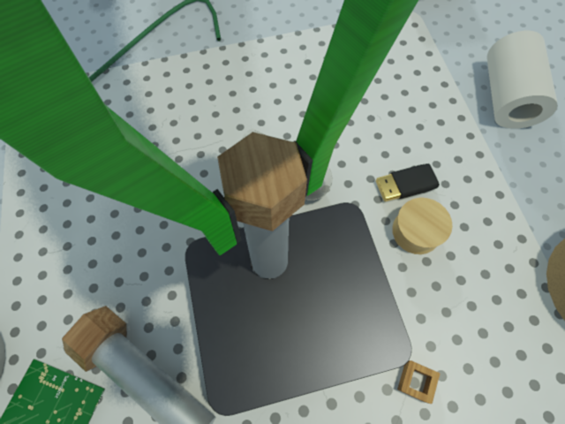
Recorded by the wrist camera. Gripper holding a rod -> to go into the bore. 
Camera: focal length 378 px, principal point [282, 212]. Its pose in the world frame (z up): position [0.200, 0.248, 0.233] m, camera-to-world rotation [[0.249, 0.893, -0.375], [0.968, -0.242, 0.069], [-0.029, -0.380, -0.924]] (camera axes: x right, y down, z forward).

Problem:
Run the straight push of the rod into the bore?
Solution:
Not yet. Tilt the rod's back end 3° left and 5° closer to the camera, pivoting on its tip. Shift the rod 0.9 mm farther from the camera. Then push it straight in.
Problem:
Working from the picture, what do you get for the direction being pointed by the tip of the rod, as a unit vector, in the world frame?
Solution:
[0.08, -0.05, -1.00]
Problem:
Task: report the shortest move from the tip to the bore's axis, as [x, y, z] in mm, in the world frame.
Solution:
[-0.9, -0.4, 0.0]
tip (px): [269, 261]
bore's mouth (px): [268, 260]
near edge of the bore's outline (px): [273, 278]
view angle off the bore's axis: 15°
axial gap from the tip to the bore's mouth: 2.0 mm
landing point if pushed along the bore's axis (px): [269, 262]
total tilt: 6°
